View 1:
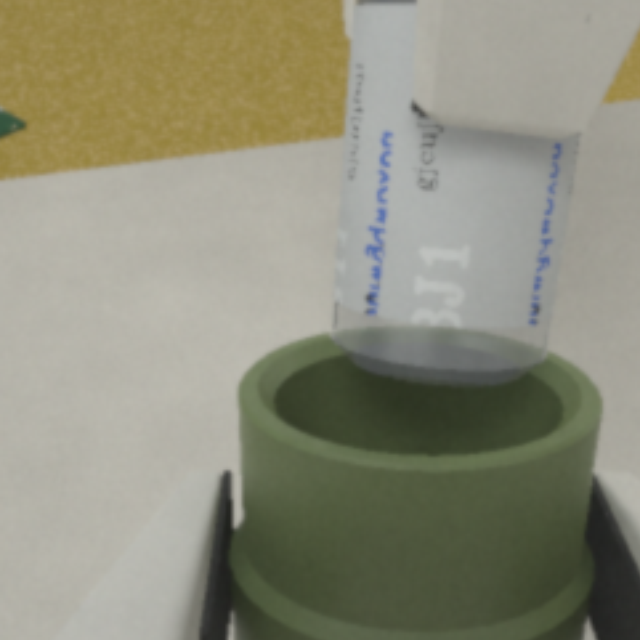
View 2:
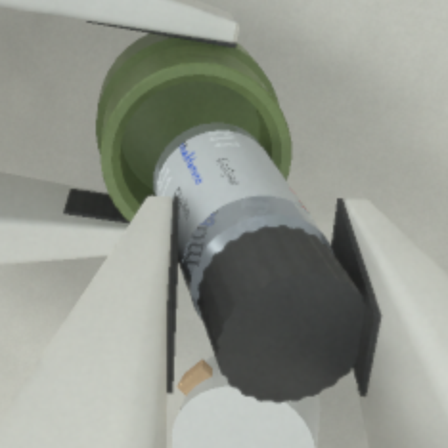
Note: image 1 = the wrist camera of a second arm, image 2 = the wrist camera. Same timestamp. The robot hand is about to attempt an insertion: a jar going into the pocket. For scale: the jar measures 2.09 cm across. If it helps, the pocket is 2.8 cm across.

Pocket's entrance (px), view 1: x=418, y=384
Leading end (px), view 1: x=435, y=362
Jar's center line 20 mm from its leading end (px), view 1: x=459, y=147
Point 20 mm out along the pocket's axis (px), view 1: x=429, y=171
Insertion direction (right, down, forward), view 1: [0.00, 0.87, 0.49]
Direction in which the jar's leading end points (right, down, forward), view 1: [-0.07, 0.92, 0.38]
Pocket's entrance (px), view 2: x=197, y=159
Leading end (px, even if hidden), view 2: x=209, y=173
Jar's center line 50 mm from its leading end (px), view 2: x=293, y=339
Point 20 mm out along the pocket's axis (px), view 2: x=208, y=200
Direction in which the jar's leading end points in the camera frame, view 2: [-0.18, -0.48, 0.86]
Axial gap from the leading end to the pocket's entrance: 1.3 mm
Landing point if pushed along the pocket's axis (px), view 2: x=208, y=171
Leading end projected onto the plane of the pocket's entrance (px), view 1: x=434, y=375

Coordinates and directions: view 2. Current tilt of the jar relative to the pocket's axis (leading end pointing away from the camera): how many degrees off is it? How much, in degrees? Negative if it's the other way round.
-7

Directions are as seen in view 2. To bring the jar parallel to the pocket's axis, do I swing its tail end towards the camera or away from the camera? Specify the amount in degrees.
Towards, 7 degrees

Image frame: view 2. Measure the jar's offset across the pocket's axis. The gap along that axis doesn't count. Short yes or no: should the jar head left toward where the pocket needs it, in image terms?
Yes

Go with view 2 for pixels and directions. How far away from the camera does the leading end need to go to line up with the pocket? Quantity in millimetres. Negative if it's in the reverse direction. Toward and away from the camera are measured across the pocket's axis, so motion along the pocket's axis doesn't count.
-2.7

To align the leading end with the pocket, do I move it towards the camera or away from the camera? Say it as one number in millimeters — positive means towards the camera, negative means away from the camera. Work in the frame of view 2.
2.7

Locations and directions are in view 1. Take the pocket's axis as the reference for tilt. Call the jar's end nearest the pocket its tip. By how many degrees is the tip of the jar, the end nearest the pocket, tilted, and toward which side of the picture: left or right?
3° to the left

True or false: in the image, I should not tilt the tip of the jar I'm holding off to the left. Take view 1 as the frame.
True
